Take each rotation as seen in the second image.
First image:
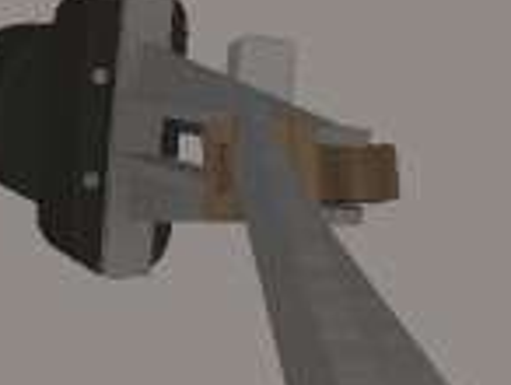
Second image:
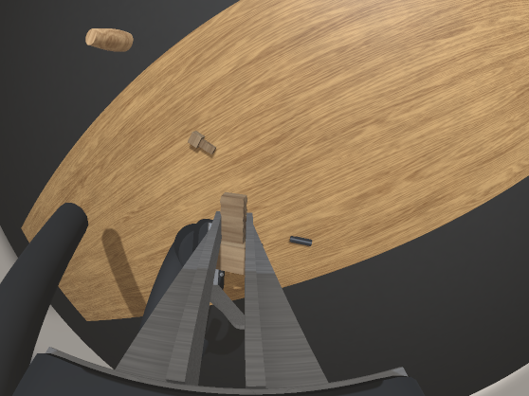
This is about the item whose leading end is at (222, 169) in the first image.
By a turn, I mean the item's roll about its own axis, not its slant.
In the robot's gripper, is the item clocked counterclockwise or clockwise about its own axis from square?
Clockwise

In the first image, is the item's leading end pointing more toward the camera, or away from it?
Toward

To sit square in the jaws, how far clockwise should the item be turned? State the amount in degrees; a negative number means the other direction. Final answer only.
-15
